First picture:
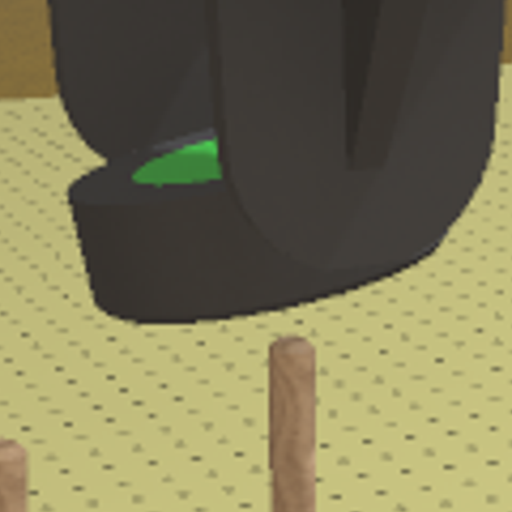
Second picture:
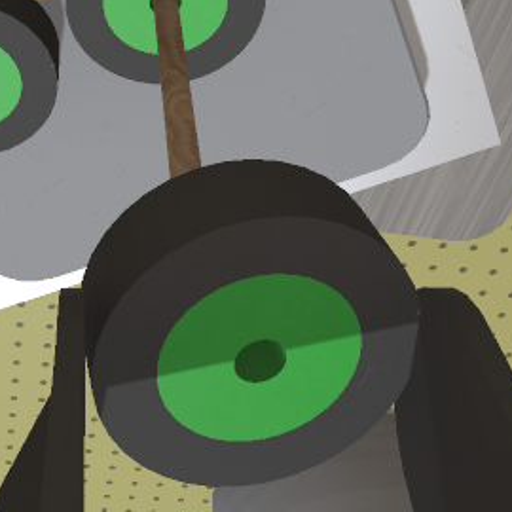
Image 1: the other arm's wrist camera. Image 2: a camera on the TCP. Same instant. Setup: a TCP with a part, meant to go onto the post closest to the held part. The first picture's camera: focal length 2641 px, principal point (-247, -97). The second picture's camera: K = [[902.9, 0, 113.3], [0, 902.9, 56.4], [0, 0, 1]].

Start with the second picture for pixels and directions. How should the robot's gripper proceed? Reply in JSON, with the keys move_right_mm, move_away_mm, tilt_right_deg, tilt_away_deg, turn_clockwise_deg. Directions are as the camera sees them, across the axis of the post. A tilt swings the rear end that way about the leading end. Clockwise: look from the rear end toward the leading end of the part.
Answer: {"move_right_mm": -3.0, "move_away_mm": -0.2, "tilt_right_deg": -10, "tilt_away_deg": 9, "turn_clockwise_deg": 0}
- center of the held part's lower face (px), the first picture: (271, 270)
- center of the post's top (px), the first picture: (291, 339)
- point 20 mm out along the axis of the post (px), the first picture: (289, 109)
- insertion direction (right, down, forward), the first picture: [0.04, 0.99, 0.13]
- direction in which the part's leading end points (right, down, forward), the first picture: [0.25, 0.97, 0.05]
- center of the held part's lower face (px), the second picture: (229, 288)
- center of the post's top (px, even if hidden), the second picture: (195, 251)
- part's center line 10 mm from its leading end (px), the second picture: (258, 357)
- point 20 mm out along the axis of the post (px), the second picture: (215, 419)
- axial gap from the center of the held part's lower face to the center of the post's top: 5.4 mm
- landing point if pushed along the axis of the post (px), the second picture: (223, 249)
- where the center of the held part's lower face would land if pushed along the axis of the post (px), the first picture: (272, 330)
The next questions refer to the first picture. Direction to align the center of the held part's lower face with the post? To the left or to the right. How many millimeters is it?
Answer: right, 1.6 mm
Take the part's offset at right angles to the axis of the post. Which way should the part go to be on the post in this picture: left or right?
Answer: right
